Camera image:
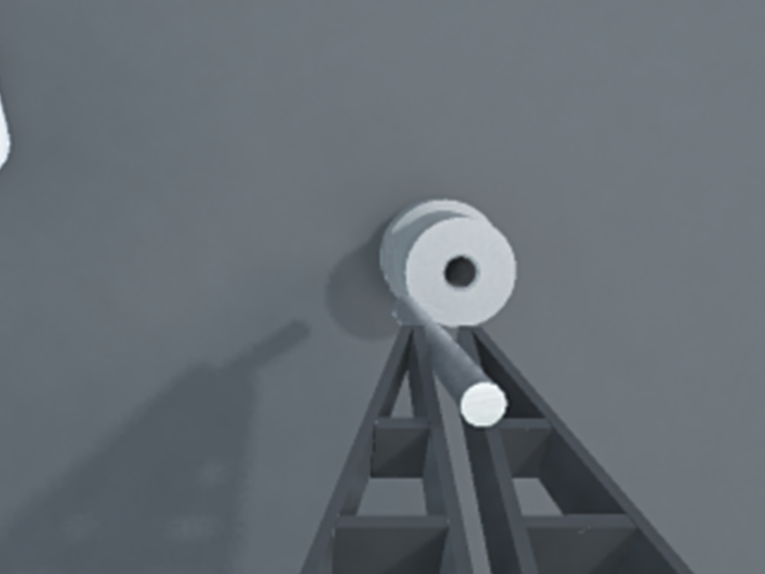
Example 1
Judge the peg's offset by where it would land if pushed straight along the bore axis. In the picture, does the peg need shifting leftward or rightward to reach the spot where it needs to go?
It needs shifting rightward.
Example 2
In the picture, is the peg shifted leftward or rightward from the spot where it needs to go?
It's shifted leftward.
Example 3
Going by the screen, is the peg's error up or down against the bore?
The error is down on the screen.
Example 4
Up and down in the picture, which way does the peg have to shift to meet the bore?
Up
